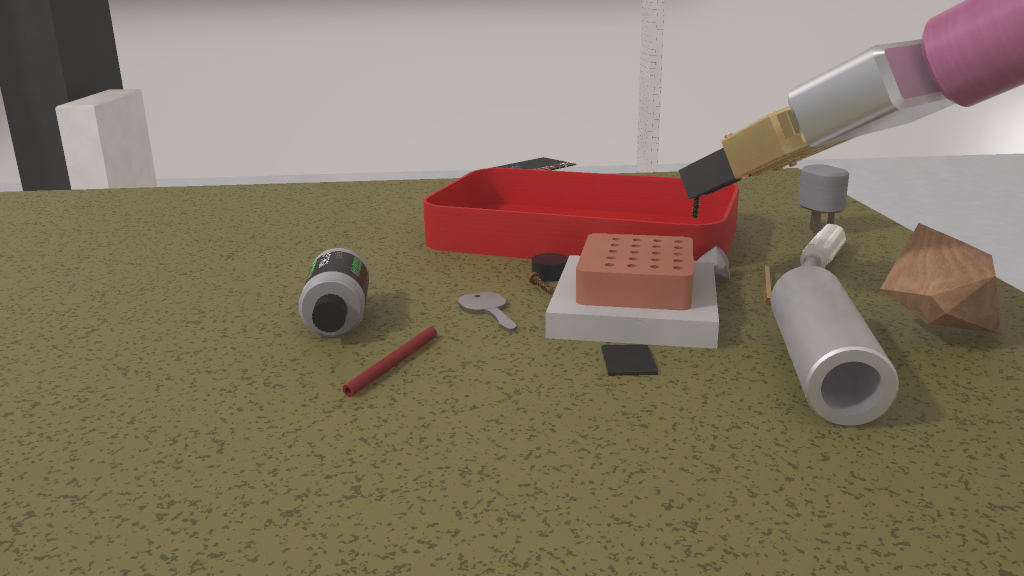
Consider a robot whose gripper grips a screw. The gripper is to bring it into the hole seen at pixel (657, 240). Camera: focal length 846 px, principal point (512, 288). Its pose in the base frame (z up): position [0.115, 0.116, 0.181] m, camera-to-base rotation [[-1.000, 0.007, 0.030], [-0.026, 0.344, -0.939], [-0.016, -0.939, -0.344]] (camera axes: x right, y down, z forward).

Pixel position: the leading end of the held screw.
(694, 218)
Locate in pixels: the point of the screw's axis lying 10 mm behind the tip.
(696, 201)
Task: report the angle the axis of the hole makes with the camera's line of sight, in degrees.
73°
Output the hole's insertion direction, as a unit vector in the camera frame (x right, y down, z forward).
[0.02, 0.94, 0.34]
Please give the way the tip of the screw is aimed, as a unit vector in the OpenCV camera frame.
[-0.07, 0.96, 0.27]
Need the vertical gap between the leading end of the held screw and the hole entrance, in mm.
8 mm
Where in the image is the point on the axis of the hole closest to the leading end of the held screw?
(658, 227)
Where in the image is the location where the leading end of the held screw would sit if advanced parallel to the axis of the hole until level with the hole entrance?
(693, 230)
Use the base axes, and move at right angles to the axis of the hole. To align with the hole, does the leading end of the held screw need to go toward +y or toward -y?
+y
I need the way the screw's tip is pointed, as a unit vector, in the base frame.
[0.08, 0.08, -0.99]
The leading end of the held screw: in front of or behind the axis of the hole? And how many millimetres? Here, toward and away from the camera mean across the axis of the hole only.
behind, 25 mm
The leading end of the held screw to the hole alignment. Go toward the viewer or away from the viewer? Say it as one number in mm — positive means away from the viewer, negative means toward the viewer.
-25
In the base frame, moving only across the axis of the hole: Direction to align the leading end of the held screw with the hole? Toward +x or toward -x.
+x
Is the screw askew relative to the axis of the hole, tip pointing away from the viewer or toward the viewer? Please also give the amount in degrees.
Can't tell exactly from this view: somewhere between 12° toward and 24° away. I'd look again from closer, or from another side.
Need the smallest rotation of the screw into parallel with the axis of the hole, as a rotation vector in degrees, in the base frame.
[-5, 5, 0]
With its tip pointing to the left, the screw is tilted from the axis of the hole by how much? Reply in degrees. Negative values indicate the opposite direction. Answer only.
+4
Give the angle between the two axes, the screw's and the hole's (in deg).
7°
